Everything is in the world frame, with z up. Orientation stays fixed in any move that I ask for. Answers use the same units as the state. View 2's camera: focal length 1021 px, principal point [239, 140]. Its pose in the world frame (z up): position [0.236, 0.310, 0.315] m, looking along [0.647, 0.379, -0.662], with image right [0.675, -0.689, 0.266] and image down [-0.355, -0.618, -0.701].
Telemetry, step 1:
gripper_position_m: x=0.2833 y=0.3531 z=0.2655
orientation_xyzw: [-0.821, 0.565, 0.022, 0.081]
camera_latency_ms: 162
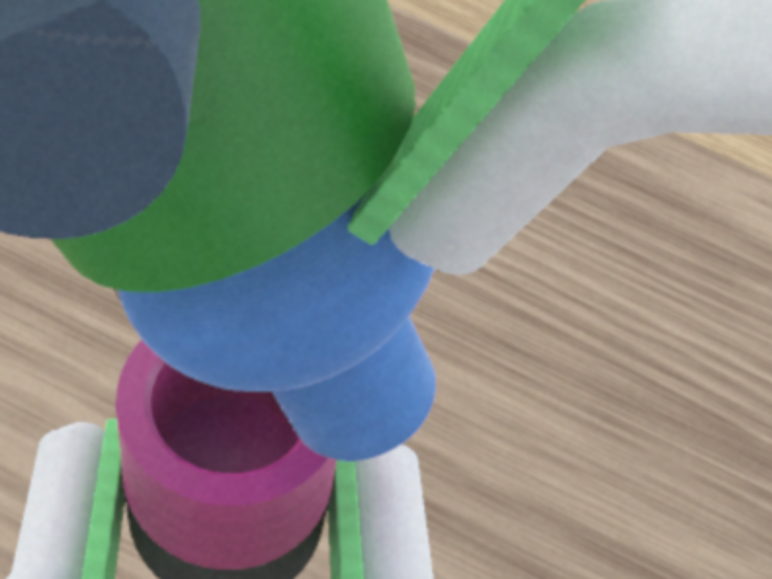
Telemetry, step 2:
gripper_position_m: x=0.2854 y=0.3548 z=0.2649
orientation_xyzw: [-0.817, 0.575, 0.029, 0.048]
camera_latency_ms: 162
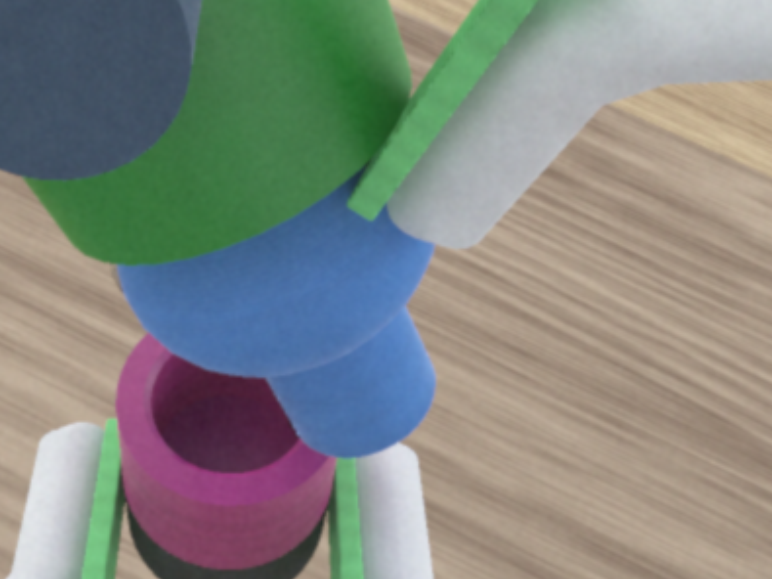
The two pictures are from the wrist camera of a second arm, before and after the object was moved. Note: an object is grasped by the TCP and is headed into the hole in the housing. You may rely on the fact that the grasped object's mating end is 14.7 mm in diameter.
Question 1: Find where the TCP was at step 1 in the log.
x=0.2833 y=0.3531 z=0.2655
